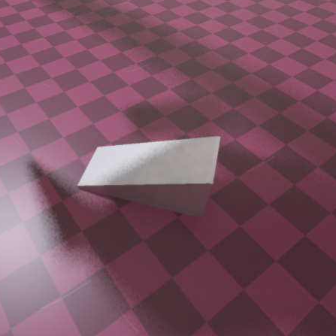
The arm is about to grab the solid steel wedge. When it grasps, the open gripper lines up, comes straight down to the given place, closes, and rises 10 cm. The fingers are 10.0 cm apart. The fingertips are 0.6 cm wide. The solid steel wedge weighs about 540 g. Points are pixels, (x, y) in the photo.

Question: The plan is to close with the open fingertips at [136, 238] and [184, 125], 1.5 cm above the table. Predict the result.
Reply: It's held firmly, and lifts cleanly.
